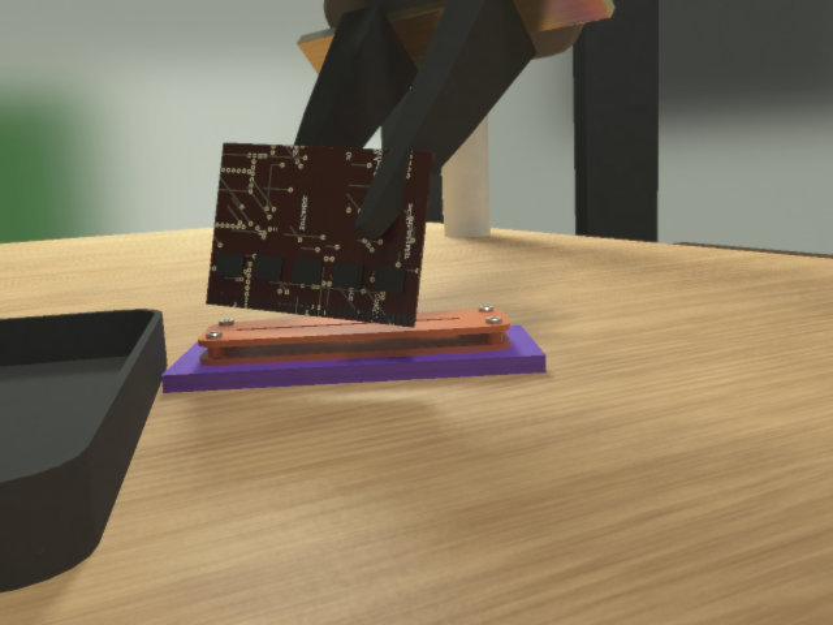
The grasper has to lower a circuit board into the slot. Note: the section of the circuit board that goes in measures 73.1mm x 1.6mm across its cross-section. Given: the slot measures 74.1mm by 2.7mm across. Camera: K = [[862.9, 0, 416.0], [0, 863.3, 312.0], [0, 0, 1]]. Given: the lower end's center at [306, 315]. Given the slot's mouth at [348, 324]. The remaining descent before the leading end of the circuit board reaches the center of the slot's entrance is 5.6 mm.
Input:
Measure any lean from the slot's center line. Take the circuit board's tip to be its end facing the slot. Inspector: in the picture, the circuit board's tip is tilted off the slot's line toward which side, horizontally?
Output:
Left
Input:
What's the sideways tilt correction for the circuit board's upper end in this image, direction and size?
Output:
Left, 9.8°
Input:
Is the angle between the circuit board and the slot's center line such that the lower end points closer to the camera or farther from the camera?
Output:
Closer
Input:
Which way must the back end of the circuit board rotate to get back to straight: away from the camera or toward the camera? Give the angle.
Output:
Toward the camera, 9.2°
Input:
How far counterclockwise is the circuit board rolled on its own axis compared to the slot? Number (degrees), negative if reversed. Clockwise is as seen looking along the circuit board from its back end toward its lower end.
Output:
-20.9
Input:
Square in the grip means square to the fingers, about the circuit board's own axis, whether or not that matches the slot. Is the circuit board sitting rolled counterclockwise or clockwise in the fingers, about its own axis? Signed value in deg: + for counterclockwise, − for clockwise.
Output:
18.5
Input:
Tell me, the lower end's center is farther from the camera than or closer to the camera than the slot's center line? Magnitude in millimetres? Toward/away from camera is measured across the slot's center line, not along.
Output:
Hard to tell from this view: somewhere between 14.0 mm closer and 3.0 mm closer. I'd look again from closer, or from another side.
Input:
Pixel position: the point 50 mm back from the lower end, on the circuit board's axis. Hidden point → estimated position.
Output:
[323, 159]
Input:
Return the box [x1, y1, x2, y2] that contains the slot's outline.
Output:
[237, 317, 458, 330]
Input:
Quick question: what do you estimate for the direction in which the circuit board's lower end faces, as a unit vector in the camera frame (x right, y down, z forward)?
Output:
[-0.11, 0.99, 0.00]
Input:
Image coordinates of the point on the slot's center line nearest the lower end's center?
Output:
[347, 307]
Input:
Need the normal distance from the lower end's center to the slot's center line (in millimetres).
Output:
17.3 mm
